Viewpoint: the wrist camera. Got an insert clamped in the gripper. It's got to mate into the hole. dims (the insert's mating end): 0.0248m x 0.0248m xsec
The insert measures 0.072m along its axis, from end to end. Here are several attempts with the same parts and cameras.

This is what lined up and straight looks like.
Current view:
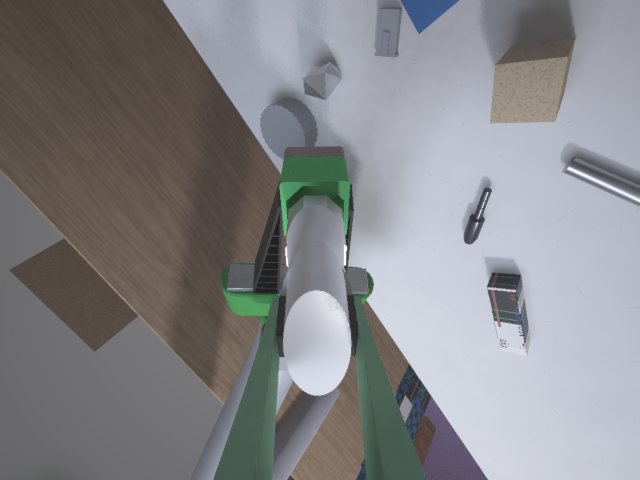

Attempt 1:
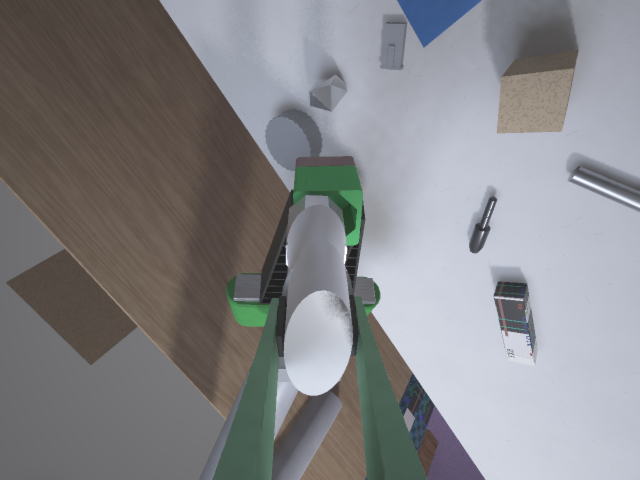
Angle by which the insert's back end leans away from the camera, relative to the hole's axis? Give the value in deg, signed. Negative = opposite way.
+2
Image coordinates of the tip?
[315, 216]
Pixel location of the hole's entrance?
[327, 220]
